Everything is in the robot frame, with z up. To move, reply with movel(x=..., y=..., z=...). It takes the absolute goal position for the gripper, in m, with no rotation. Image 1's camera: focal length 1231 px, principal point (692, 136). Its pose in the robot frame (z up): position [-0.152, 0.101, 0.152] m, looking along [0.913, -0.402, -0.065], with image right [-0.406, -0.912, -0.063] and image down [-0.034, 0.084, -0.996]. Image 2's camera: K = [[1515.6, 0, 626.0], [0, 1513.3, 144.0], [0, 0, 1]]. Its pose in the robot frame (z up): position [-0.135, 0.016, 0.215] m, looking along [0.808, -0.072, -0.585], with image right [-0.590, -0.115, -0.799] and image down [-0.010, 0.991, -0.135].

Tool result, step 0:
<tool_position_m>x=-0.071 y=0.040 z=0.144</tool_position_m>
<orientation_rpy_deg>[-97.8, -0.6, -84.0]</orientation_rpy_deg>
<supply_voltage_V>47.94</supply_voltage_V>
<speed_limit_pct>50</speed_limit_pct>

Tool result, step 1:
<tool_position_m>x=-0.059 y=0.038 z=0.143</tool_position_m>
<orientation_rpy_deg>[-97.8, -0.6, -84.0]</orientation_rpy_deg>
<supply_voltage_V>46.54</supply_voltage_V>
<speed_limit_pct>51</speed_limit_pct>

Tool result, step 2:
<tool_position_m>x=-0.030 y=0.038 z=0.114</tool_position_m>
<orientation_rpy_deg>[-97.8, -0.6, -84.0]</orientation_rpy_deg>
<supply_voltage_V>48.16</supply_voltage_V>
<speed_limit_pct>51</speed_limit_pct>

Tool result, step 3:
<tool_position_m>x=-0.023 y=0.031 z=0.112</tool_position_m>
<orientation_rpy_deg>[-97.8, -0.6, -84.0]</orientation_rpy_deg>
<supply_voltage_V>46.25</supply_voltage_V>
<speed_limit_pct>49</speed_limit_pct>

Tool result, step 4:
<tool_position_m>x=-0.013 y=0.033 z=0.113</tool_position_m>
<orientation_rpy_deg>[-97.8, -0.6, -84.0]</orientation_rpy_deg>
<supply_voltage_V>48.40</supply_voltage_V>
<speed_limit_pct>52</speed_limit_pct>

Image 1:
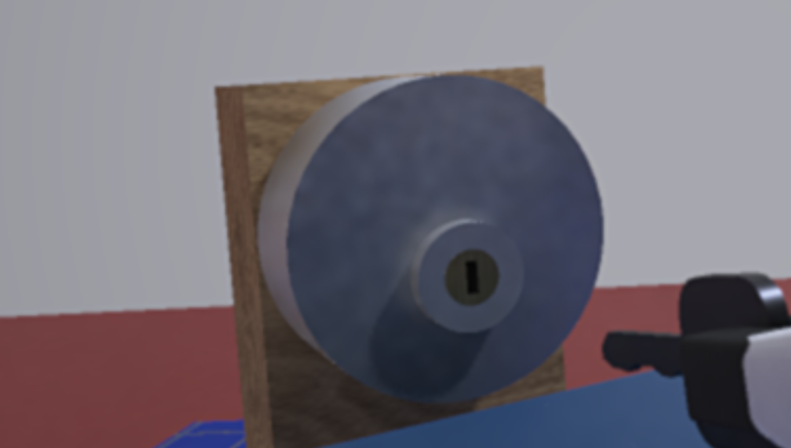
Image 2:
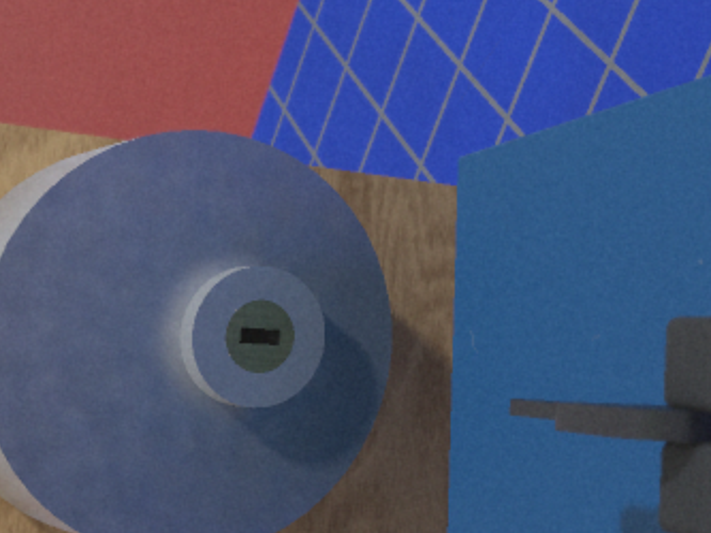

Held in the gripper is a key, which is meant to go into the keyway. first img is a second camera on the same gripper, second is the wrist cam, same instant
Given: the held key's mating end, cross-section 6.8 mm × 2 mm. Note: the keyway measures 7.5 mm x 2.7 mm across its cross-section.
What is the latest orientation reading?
[-97.8, -0.6, -84.0]

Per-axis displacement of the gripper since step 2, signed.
x=0.017 y=-0.005 z=-0.001
